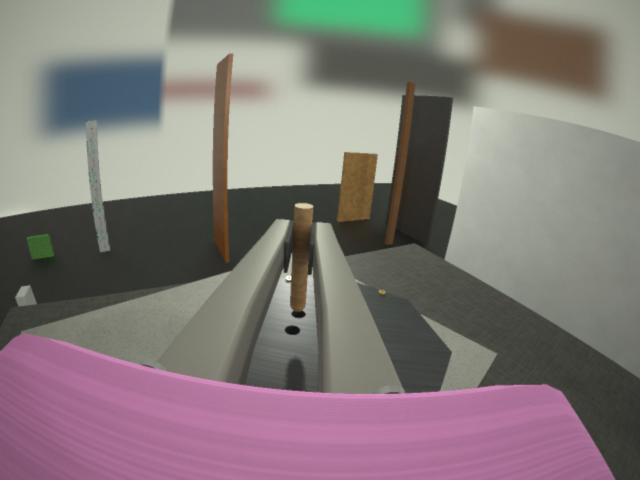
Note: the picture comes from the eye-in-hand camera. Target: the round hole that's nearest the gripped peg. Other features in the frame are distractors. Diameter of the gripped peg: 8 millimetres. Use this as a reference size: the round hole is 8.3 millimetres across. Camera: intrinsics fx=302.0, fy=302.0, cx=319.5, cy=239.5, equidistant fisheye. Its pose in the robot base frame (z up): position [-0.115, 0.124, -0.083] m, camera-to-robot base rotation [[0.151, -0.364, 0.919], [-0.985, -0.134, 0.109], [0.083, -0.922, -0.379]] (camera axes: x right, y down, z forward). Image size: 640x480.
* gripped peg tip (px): (297, 310)
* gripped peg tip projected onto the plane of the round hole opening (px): (296, 327)
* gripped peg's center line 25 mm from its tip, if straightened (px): (300, 266)
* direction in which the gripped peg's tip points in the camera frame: [-0.08, 0.92, 0.38]
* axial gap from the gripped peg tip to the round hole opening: 11.4 mm
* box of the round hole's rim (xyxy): [284, 325, 300, 335]
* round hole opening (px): (292, 330)

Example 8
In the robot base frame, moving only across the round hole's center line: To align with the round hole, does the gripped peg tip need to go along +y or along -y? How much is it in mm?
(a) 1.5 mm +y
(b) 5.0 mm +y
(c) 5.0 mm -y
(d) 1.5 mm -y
a

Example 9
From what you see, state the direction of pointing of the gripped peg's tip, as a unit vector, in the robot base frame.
[0.00, 0.00, -1.00]

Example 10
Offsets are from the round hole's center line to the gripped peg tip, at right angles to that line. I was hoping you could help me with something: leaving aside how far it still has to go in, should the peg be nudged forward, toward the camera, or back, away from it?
forward

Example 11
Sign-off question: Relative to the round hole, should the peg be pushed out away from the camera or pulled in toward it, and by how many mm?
In toward the camera, 2.4 mm

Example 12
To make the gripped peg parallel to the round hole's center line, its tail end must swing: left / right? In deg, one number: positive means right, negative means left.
0

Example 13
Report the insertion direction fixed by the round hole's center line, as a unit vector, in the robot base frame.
[0.00, 0.00, -1.00]
